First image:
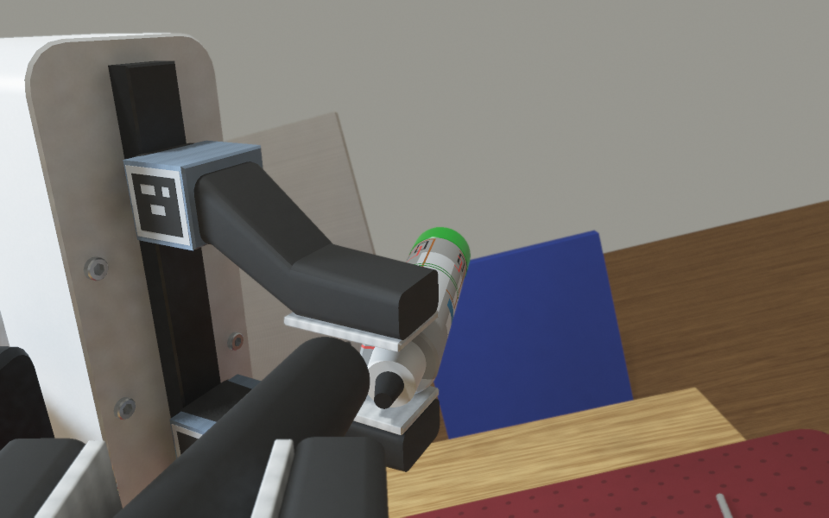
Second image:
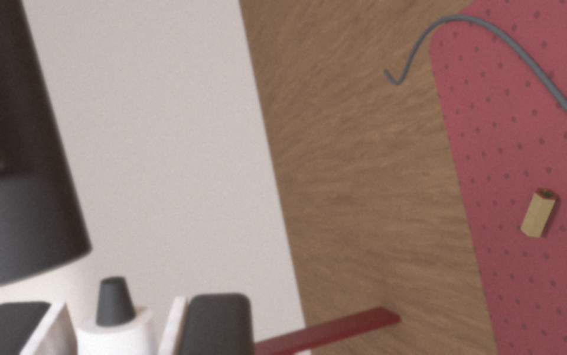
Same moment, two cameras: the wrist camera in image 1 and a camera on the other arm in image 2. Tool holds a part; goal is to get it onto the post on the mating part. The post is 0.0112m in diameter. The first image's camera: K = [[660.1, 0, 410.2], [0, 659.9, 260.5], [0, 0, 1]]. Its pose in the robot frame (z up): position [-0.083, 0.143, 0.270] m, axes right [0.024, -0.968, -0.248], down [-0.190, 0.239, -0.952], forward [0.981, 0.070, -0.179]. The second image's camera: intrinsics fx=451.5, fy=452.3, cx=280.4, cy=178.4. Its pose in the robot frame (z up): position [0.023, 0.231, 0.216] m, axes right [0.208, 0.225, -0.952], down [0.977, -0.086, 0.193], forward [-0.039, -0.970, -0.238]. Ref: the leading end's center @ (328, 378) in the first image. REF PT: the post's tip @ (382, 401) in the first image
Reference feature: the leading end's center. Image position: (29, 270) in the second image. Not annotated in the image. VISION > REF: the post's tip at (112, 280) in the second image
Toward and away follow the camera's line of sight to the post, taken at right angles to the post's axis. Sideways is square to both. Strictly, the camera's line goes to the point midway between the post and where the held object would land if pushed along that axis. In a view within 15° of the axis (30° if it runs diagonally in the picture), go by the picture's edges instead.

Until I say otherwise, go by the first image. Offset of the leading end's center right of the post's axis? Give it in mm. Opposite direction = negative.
-10
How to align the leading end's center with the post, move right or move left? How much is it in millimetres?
Right, 10 mm
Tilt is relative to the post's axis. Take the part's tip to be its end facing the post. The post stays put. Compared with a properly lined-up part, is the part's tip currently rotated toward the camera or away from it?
The tip is rotated 11° away from the camera.
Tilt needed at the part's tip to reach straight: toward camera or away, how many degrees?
Toward, 11°
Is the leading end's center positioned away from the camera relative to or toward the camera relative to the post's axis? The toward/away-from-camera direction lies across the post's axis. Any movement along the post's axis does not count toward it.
Toward
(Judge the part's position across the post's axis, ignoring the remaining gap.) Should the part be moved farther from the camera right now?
Yes
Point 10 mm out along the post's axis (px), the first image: (369, 433)
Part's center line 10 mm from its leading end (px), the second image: (5, 190)
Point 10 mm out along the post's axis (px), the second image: (106, 210)
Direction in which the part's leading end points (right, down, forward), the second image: [0.24, 0.97, 0.08]
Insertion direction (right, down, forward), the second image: [0.04, 0.99, 0.12]
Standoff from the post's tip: 5 mm
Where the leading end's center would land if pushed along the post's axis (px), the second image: (33, 305)
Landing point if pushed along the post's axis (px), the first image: (335, 364)
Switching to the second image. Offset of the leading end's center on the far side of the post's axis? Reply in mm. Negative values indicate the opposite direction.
-5
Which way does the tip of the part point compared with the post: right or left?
Right
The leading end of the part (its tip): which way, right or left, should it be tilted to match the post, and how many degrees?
Left, 9°
